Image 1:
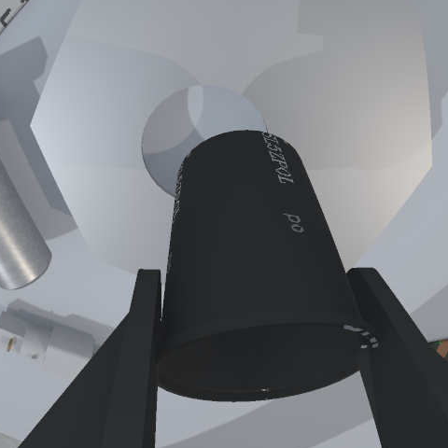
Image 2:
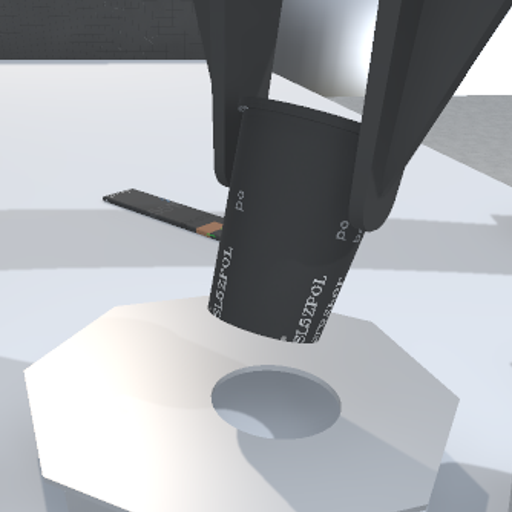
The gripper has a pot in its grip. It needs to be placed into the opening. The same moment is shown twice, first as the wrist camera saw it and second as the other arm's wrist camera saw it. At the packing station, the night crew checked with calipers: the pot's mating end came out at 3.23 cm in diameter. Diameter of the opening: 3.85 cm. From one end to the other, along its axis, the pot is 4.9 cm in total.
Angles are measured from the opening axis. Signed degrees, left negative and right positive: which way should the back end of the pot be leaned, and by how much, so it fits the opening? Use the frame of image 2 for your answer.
-11°
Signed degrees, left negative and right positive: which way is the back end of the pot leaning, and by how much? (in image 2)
+11°
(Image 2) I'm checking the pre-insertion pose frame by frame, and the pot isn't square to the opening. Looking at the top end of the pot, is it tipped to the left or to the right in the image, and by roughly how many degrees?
To the right, about 11°
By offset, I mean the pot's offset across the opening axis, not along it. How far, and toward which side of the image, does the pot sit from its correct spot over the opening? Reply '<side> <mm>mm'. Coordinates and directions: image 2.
left 6.1mm
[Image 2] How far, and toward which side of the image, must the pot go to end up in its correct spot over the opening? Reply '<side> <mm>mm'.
right 6.1mm
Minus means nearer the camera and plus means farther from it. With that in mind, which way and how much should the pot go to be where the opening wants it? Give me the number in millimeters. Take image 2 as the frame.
-5.3 mm
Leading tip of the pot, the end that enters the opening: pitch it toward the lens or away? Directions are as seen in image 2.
Away
